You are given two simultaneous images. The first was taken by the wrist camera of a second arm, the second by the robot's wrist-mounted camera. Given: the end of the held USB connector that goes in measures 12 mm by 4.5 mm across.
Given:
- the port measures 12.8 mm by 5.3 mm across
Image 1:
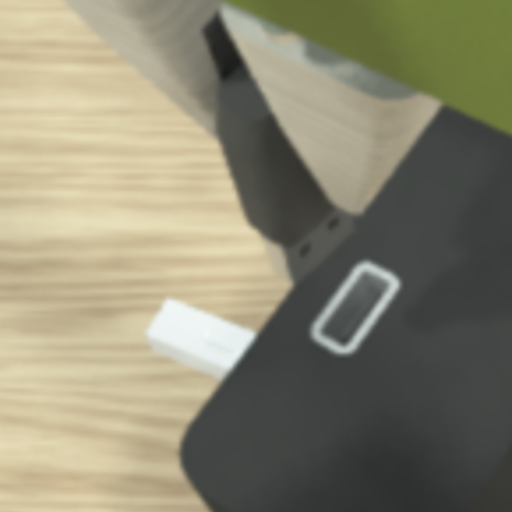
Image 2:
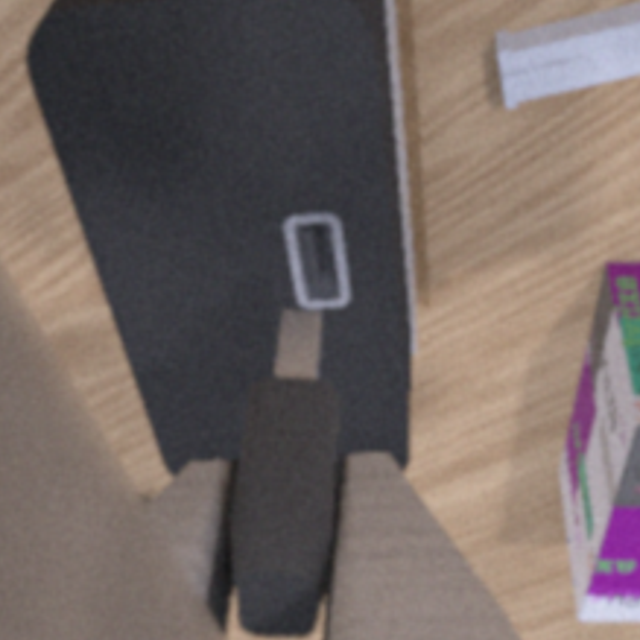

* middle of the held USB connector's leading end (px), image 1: (313, 250)
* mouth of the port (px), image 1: (355, 308)
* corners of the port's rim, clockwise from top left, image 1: (364, 268), (392, 283), (345, 348), (317, 332)
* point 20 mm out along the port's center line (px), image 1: (334, 243)
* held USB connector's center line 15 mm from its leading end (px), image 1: (296, 188)
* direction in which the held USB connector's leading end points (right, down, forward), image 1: [0.13, 0.61, 0.78]
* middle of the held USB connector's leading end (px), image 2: (300, 349)
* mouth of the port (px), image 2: (318, 262)
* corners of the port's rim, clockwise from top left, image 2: (292, 223), (331, 220), (342, 299), (306, 301)
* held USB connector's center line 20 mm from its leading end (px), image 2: (289, 472)
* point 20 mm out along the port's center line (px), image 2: (307, 353)
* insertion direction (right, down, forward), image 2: [0.05, -0.73, 0.68]
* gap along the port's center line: 24.1 mm
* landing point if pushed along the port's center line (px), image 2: (314, 238)
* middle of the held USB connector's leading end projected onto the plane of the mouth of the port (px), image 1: (340, 327)
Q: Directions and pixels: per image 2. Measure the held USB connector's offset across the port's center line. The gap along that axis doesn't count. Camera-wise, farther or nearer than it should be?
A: Nearer
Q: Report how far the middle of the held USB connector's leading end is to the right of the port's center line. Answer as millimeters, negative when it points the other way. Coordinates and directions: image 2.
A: -0.9
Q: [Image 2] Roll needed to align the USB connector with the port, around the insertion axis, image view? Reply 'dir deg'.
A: ccw 9
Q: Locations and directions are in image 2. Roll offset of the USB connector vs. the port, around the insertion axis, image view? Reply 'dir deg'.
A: cw 9
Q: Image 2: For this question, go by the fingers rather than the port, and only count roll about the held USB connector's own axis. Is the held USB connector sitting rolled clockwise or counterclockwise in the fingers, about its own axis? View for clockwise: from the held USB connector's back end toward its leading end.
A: clockwise
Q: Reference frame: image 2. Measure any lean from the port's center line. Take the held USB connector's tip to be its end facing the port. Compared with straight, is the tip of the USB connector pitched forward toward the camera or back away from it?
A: The tip is pitched forward toward the camera.
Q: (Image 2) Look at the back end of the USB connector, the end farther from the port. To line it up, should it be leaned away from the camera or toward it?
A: Toward it
